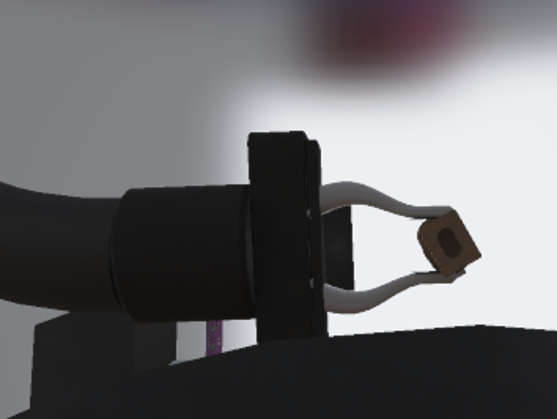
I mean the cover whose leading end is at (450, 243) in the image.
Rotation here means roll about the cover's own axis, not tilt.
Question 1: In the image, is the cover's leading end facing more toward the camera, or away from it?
Toward
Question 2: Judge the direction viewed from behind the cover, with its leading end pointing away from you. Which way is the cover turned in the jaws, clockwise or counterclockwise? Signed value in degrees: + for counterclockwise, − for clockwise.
-28
